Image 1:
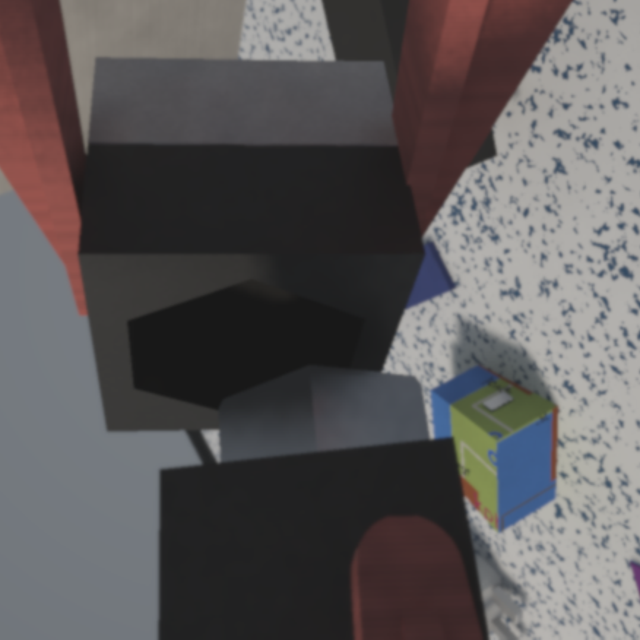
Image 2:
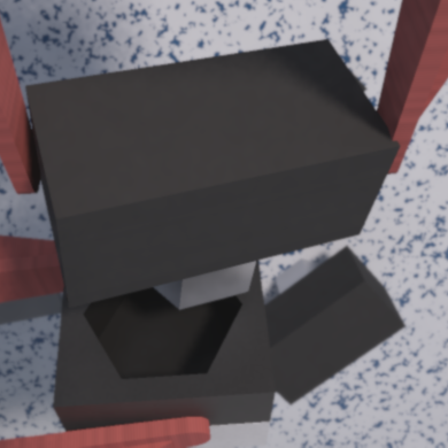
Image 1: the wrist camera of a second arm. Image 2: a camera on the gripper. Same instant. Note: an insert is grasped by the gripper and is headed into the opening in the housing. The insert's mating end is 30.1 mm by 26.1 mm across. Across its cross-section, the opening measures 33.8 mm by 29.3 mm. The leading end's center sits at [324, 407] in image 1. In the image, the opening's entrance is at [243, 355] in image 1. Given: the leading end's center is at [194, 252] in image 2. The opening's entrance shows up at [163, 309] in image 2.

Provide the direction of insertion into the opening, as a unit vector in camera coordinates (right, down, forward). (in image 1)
[-0.05, -0.80, 0.60]
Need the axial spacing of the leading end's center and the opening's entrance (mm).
4.0 mm
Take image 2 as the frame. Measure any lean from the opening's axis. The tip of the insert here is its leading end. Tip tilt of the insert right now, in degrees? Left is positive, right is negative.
+5.6°
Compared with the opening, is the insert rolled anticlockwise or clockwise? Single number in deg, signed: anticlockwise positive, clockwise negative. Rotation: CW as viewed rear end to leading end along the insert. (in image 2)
15.2
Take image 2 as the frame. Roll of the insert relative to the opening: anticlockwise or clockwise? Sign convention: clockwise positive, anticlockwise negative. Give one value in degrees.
-15.2
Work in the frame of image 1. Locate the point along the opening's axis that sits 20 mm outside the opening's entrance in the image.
[251, 503]
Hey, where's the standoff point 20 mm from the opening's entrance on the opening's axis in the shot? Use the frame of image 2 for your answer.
[156, 259]
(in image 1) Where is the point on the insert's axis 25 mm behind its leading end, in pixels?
[343, 602]
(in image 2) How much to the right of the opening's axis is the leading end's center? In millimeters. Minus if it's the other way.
7.7
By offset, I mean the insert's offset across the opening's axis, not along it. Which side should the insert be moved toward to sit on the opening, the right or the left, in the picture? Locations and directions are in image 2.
left
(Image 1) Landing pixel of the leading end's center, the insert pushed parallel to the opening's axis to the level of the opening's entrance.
[321, 381]
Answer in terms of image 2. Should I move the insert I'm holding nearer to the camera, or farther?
I should move it nearer.
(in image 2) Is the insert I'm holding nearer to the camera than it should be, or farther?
It's farther than it should be.
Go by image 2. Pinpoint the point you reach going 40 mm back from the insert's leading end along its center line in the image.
[210, 126]
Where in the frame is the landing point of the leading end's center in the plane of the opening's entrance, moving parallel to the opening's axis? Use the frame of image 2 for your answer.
[194, 261]
